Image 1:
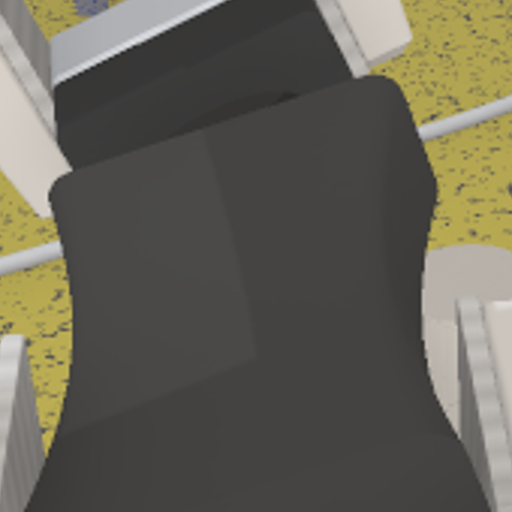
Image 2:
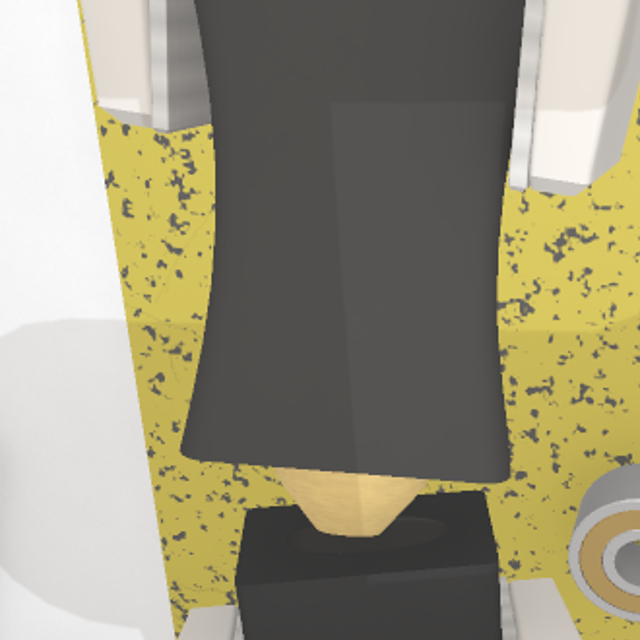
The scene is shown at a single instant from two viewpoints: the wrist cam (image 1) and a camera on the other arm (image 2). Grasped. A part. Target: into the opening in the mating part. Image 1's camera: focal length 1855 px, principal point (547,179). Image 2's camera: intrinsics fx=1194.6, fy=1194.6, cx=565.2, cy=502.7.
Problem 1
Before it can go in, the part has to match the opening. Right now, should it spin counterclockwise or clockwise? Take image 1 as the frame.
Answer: counterclockwise
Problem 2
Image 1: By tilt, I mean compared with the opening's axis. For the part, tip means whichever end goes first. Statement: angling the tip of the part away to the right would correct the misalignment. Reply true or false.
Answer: false
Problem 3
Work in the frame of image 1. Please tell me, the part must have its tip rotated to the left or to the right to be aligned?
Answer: To the left.
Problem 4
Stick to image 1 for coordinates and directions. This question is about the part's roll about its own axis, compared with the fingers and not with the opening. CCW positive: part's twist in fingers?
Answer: +16°
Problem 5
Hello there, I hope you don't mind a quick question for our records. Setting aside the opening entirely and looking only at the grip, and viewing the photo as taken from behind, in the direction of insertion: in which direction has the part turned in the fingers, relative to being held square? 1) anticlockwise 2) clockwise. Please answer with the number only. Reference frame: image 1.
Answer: 1
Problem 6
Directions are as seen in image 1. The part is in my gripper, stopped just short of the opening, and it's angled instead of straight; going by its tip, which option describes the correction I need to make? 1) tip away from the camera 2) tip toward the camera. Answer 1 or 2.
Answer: 1
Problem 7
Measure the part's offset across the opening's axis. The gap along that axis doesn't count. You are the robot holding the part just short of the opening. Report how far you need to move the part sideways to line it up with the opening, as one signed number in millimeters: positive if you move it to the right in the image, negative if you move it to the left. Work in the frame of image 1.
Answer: -1.8 mm
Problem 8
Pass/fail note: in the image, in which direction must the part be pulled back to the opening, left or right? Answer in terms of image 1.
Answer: Left
